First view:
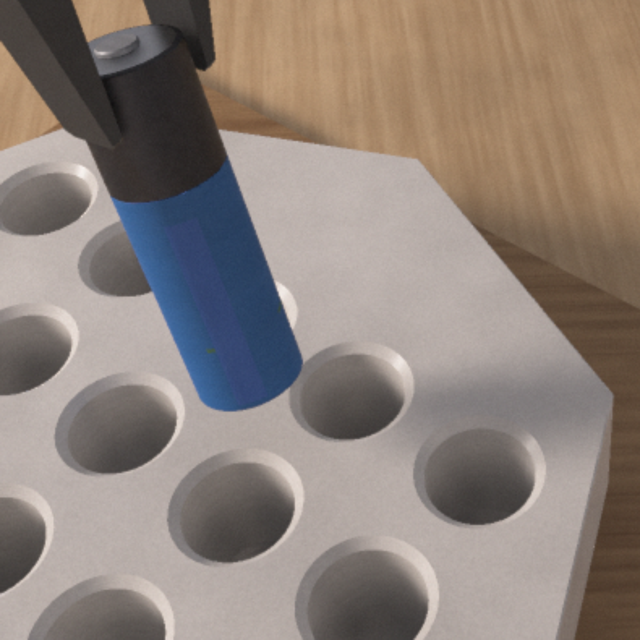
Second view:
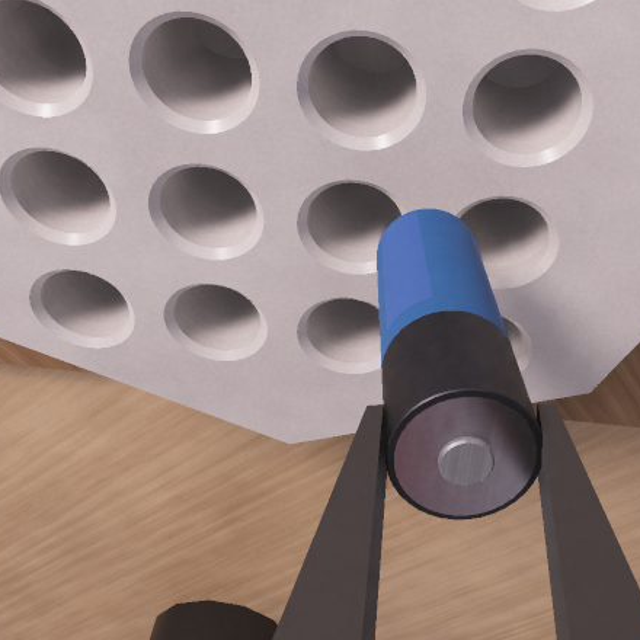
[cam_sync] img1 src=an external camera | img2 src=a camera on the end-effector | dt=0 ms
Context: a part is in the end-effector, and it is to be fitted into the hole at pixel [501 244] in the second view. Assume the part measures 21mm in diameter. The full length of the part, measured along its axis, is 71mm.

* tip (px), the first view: (251, 376)
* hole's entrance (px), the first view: (351, 390)
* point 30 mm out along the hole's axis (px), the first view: (332, 297)
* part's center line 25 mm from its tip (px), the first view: (209, 273)
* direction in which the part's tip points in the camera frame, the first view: [0.18, 0.82, 0.55]
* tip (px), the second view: (426, 255)
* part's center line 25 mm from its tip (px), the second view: (436, 308)
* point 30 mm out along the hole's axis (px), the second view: (505, 331)
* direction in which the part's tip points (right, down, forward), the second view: [-0.06, -0.42, 0.91]
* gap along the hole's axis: 17.6 mm
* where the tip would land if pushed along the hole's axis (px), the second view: (430, 208)
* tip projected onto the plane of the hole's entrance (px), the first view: (267, 428)
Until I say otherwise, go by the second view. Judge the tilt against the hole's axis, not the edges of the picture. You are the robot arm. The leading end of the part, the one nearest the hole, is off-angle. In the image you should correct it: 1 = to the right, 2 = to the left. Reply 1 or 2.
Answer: 1
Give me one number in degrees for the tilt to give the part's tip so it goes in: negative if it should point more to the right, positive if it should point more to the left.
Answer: -7°
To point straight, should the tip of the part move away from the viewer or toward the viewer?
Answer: toward
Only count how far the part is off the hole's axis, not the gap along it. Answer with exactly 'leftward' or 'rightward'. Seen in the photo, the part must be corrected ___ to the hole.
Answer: rightward
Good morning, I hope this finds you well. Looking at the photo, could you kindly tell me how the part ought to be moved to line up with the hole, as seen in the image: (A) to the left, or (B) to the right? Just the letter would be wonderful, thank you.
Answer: B
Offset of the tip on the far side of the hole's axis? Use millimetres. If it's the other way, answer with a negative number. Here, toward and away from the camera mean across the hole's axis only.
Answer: -10.0
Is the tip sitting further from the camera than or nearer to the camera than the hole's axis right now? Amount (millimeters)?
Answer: 10.0 mm nearer
